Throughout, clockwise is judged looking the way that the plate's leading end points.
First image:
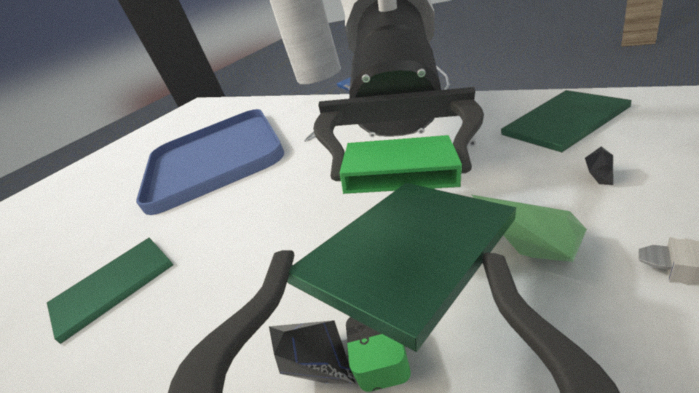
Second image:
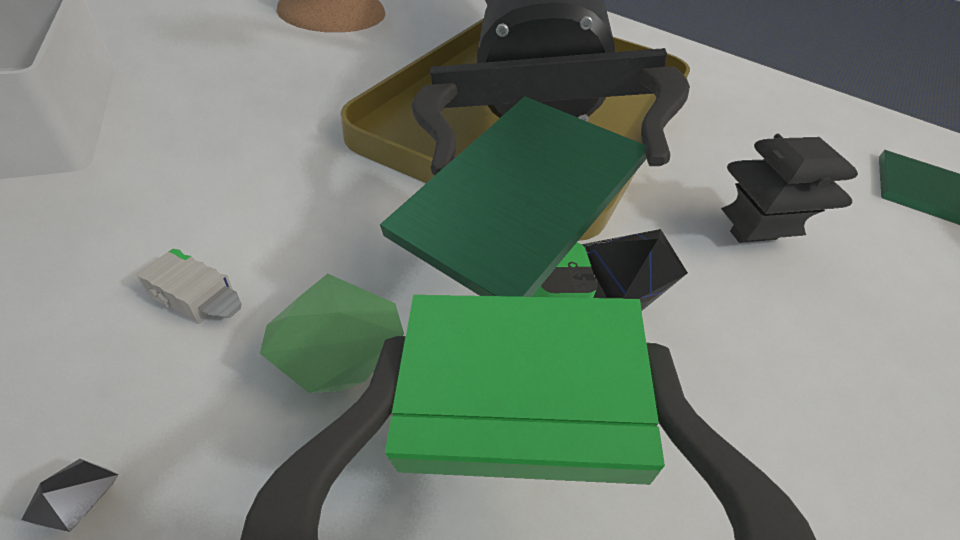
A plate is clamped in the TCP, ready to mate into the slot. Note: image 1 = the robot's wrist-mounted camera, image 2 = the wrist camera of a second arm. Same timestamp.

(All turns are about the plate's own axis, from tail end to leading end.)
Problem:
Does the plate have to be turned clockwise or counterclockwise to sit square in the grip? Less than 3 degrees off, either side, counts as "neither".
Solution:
Clockwise
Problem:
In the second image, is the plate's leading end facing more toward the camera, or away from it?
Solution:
Toward
